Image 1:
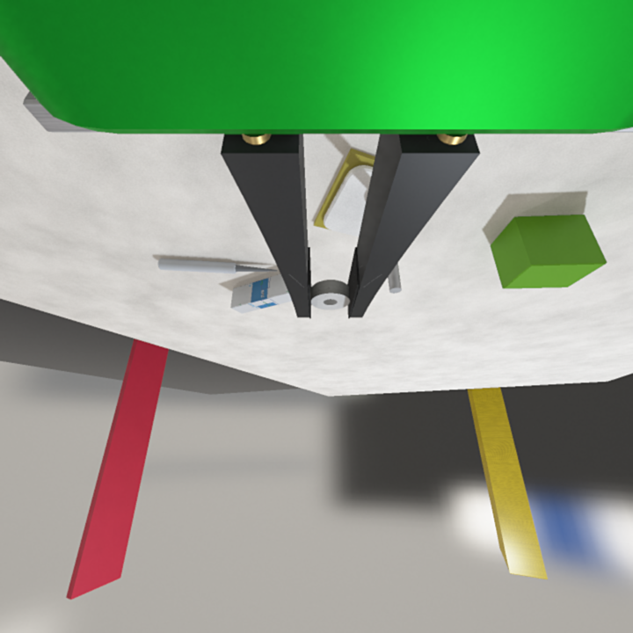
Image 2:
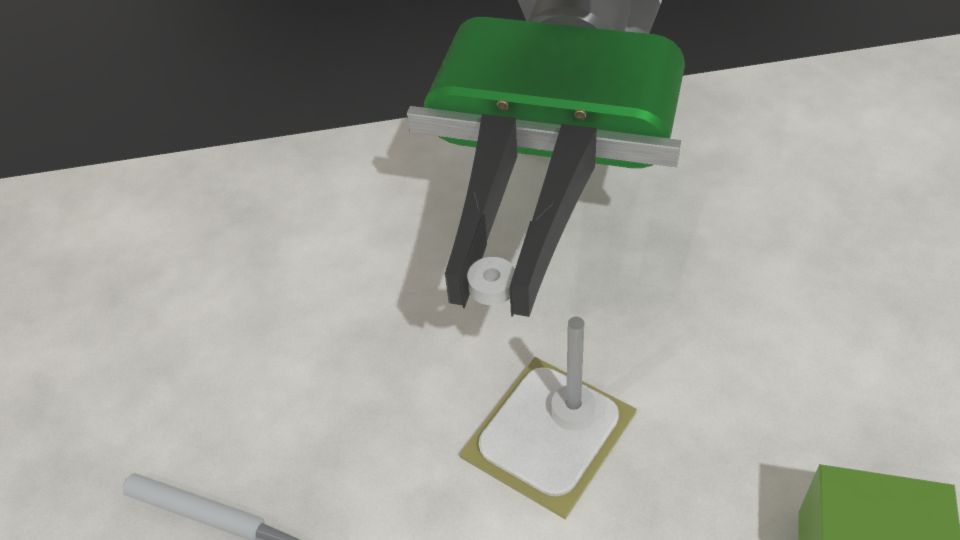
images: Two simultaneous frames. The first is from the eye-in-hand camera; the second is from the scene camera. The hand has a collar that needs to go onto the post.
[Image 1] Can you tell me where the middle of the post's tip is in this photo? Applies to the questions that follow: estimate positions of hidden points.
(395, 290)

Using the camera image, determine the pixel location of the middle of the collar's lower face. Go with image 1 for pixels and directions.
(330, 288)

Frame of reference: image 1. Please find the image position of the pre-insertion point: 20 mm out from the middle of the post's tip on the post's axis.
(399, 327)

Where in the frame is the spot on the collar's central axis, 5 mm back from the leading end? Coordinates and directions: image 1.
(330, 298)

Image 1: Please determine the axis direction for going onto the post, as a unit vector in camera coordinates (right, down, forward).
[0.00, -0.92, 0.38]

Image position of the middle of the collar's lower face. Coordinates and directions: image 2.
(492, 287)

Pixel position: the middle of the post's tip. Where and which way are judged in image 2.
(576, 323)

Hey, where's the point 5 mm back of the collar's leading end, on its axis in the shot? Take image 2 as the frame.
(491, 278)

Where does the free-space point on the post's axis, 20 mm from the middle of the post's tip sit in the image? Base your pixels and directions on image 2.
(577, 288)

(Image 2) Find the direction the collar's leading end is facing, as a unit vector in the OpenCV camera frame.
[0.06, 0.65, 0.75]

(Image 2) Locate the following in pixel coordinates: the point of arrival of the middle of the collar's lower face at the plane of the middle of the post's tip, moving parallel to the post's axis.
(492, 292)

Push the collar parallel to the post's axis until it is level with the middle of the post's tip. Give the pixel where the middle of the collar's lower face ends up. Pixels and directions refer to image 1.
(329, 283)

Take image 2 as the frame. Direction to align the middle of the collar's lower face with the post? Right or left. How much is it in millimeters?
right, 31.2 mm

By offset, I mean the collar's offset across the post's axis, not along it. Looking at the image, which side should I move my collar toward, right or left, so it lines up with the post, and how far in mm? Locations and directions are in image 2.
Right, 31.2 mm

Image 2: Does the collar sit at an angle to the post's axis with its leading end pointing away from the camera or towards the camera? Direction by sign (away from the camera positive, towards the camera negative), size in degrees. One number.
0

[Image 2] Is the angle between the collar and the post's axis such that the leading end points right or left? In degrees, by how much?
0 deg

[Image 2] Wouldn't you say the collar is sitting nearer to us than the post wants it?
No
